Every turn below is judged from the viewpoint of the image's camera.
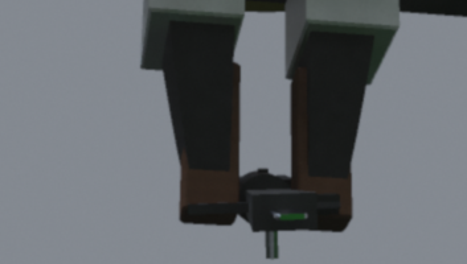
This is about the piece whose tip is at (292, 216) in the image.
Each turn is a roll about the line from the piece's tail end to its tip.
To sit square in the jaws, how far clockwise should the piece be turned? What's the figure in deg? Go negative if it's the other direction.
5
